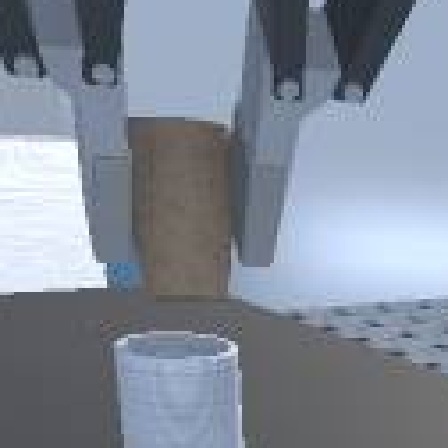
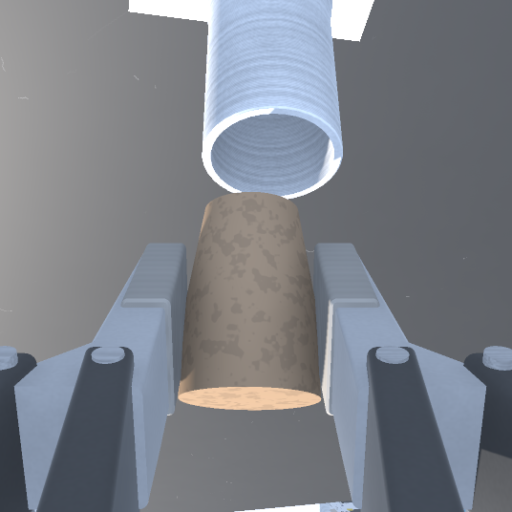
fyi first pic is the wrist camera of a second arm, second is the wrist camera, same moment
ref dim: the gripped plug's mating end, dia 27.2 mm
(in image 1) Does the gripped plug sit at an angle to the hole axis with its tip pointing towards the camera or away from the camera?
towards
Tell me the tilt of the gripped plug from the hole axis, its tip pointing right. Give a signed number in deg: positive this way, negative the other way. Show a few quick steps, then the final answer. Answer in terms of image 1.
Tip at (188, 299)
30 mm back along its center line: (177, 176)
If it were straight, that would be at (179, 175)
The difference has a component of 2.5 px left
At about 4.09 px/mm, that's 2.5 / 4.09 = 0.6 mm
Its tail end leans asin(0.6 / 30) = 1° that way, so its tip points right
=> 1
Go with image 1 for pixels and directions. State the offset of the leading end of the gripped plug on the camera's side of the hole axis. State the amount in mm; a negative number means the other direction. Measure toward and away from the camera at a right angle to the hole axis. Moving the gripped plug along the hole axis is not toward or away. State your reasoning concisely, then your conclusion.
Image 1: tip at (188, 299), hole at (176, 345)
Image 2: tip at (251, 211), hole at (272, 158)
Let g be the gap along the axis, d the offset away from image 1's camera, and s the offset to the right in image 1
s ≈ 3.8 mm
In image 1 it looks 11.8 mm out along the axis: 0.98 g + 0.22 d = 11.8
In image 2 it looks 11.7 mm out along the axis: 0.75 g + 0.65 d - 0.12 s = 11.7
Solving: g = 10.6 mm, d = 6.5 mm
=> -6.5
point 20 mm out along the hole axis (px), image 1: (170, 265)
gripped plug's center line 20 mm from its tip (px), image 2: (250, 298)
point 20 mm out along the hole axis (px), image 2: (274, 230)
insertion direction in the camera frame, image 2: [0.00, -0.83, 0.56]
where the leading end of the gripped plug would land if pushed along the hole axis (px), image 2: (251, 175)
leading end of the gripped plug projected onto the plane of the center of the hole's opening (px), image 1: (191, 340)
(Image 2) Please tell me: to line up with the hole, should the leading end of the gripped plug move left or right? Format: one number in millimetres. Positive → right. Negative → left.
4.8
